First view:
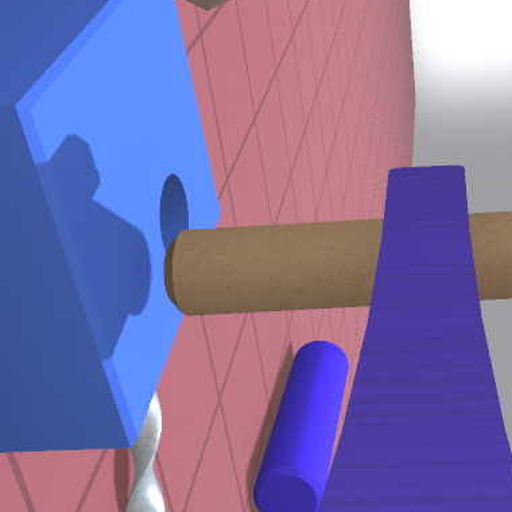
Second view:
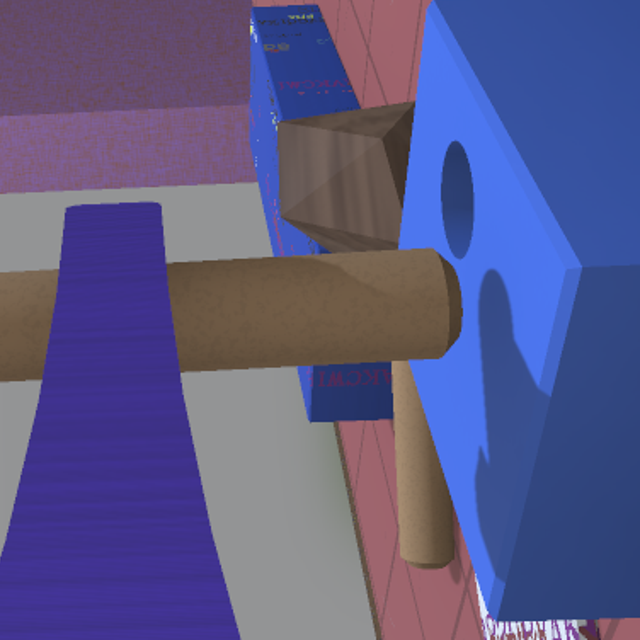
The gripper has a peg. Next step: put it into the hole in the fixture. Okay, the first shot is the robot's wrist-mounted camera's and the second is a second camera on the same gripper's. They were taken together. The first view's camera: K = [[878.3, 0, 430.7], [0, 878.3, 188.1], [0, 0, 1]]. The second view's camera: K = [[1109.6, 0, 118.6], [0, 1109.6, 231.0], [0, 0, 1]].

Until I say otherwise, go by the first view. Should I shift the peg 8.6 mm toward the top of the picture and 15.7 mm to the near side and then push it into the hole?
No. That move goes the wrong way. Shift the peg 8.6 mm toward the top of the picture and 15.7 mm to the far side. Then slide it straight in.
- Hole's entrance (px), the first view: (174, 218)
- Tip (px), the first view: (173, 273)
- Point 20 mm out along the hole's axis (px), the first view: (292, 213)
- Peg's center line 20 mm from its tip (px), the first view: (305, 266)
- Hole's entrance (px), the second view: (456, 200)
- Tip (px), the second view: (452, 302)
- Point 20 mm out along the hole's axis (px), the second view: (299, 206)
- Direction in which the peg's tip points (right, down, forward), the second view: [1.00, -0.06, -0.04]
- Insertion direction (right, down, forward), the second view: [1.00, -0.04, -0.03]
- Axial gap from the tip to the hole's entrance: 4.7 mm
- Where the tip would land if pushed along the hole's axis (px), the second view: (492, 300)
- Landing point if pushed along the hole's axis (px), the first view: (142, 274)
